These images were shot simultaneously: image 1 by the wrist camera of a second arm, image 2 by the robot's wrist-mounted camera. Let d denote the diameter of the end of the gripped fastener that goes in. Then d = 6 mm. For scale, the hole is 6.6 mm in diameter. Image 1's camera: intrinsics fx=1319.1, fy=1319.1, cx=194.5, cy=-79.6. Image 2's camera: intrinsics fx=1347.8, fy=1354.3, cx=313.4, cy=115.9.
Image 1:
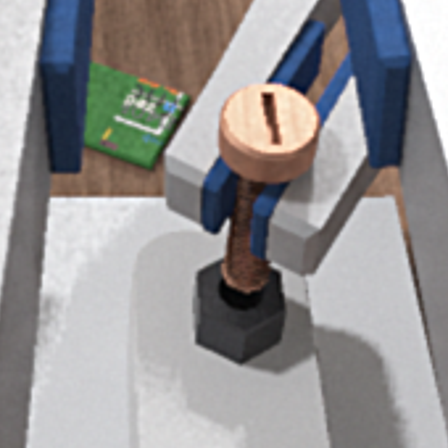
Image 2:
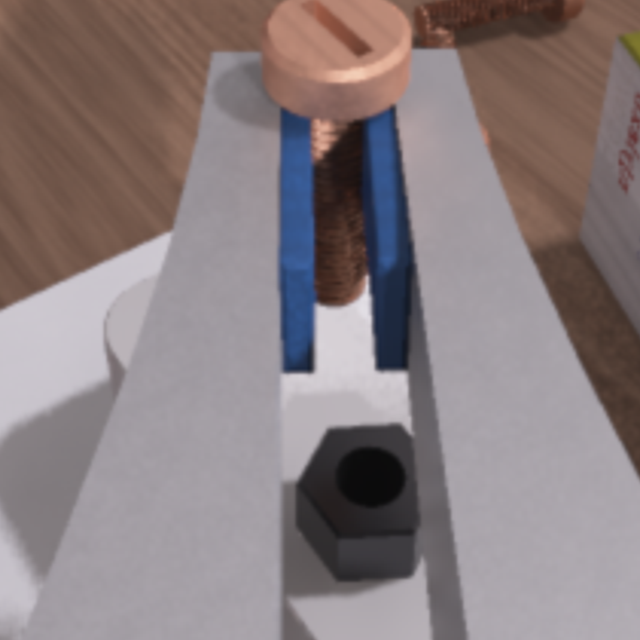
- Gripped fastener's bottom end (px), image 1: (245, 271)
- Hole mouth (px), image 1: (241, 290)
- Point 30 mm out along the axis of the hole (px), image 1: (264, 146)
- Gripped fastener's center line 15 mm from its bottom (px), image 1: (258, 195)
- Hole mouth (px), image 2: (370, 476)
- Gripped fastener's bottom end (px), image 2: (333, 283)
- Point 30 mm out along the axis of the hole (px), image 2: (380, 252)
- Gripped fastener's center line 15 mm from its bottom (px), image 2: (334, 160)
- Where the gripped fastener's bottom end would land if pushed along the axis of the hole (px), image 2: (332, 400)
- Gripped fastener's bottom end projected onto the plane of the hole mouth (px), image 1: (233, 347)
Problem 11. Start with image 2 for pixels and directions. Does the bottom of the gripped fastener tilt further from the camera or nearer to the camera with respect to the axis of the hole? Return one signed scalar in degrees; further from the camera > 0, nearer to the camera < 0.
0
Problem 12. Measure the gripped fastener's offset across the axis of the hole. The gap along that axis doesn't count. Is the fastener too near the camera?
No
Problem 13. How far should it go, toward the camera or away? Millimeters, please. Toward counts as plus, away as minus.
+8.4 mm
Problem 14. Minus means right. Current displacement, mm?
3.8 mm
